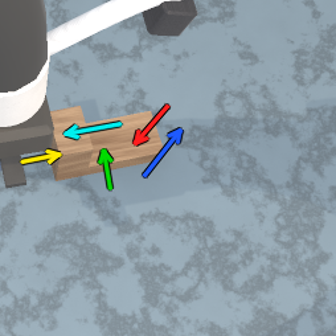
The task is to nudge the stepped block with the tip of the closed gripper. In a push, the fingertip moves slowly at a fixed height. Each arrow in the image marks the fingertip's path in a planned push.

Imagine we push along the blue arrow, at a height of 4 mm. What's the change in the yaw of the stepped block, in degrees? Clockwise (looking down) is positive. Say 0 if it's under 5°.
-15

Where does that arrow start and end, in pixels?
From (144, 175) to (180, 130)
